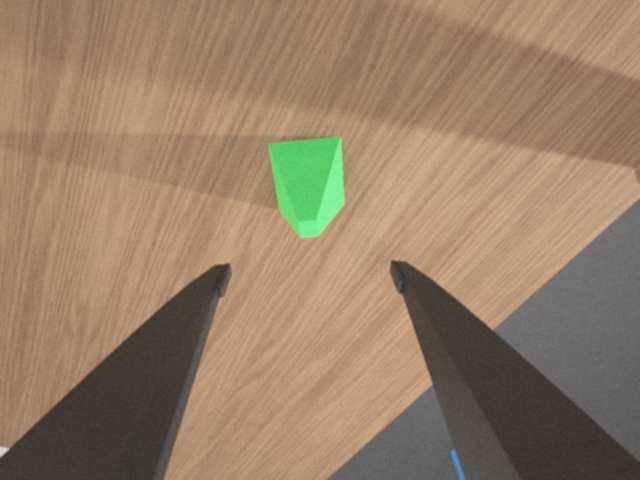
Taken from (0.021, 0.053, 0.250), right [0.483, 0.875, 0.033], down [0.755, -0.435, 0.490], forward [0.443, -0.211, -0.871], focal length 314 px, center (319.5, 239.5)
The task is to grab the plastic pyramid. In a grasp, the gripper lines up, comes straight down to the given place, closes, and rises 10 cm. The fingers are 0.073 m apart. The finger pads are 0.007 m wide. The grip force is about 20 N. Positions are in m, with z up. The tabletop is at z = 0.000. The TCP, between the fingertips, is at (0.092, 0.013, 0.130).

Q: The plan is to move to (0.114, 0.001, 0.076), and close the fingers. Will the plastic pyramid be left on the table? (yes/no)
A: yes
